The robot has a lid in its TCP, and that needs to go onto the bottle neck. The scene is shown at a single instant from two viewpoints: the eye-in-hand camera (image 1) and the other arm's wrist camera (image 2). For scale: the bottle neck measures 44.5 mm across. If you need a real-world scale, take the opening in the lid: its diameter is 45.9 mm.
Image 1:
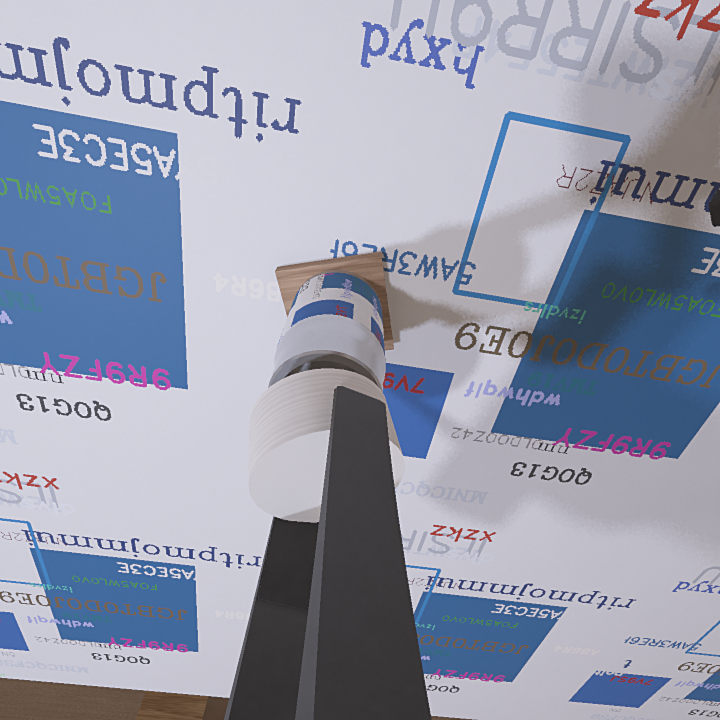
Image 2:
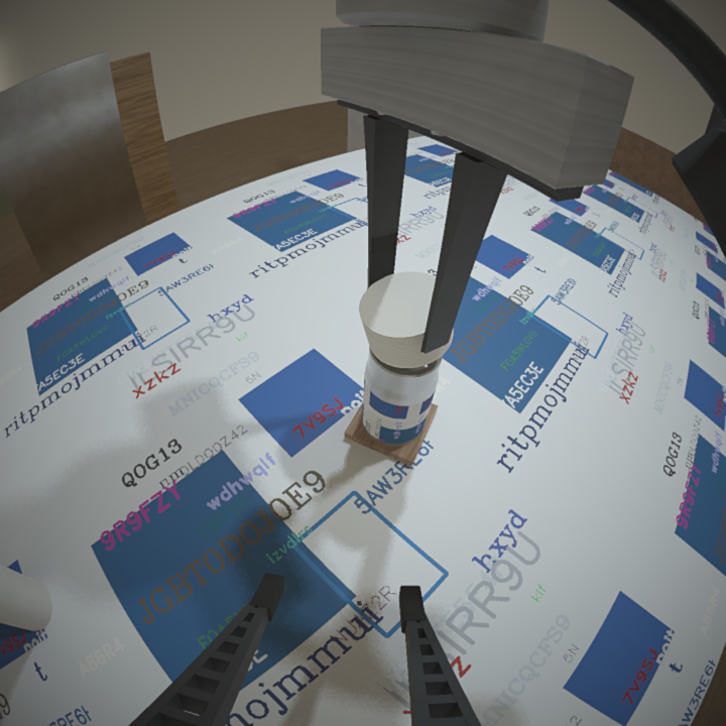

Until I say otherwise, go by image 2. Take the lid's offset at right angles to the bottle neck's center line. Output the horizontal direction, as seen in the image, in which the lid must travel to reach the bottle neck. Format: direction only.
left
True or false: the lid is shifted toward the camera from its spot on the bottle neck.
False
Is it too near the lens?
No
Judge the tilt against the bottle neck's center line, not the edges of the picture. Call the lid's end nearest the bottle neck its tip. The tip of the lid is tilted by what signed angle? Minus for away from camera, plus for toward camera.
-7°
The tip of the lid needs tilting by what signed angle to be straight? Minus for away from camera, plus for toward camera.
+7°
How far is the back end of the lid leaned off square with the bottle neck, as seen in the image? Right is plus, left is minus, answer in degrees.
-13°
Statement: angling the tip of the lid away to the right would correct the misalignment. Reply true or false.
false
